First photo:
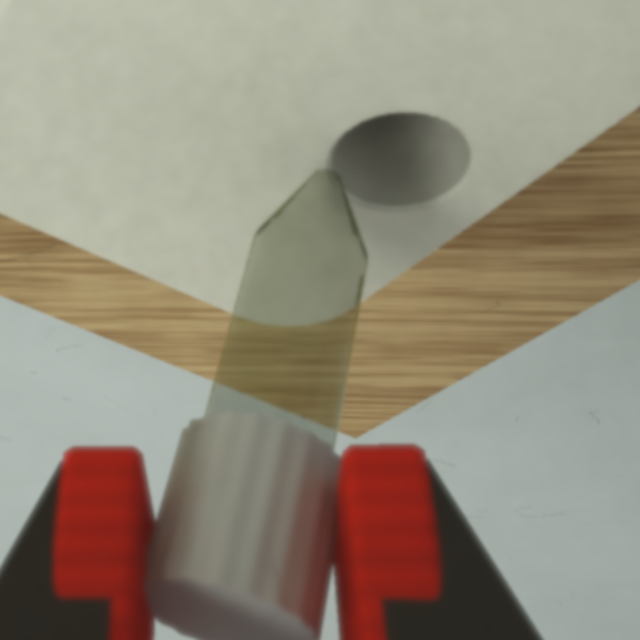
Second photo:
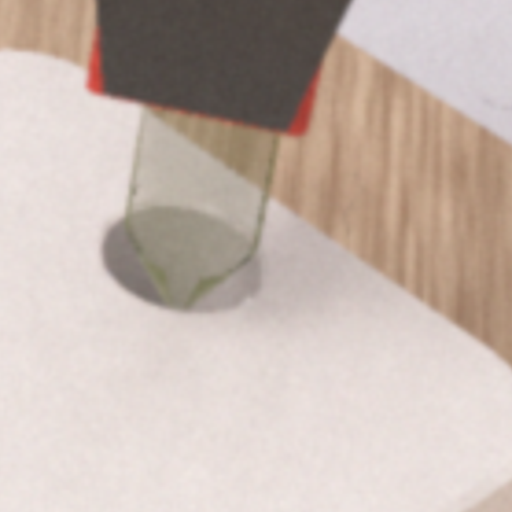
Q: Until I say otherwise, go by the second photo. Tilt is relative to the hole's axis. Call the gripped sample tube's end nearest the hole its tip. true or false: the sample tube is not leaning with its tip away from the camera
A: false
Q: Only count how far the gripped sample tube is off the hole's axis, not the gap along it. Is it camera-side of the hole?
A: Yes.
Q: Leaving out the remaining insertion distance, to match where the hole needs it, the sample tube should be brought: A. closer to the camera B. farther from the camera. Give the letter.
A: B
